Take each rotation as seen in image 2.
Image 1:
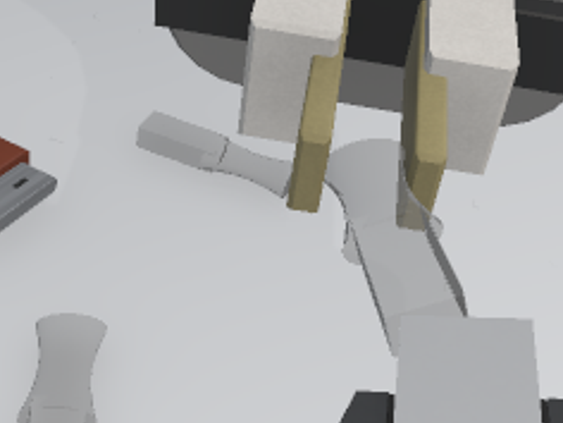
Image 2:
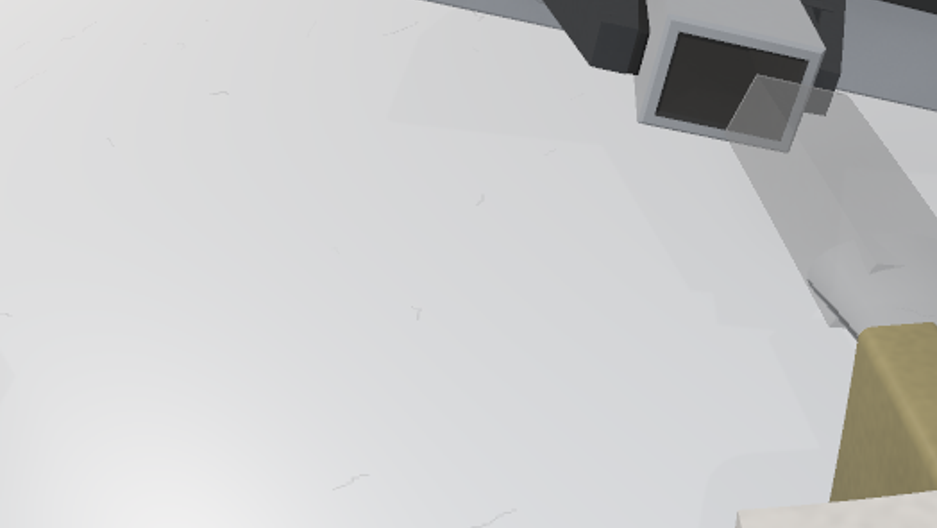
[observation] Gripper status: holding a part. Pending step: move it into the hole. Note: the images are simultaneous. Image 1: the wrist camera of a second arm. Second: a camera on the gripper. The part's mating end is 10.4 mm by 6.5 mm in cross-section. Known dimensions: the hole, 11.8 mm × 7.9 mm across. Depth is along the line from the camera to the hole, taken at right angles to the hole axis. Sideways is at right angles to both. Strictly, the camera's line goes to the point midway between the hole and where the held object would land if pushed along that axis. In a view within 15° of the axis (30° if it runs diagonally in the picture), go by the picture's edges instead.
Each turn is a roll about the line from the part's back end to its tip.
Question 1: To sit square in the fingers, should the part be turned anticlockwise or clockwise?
anticlockwise

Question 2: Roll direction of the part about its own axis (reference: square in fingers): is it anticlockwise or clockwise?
clockwise
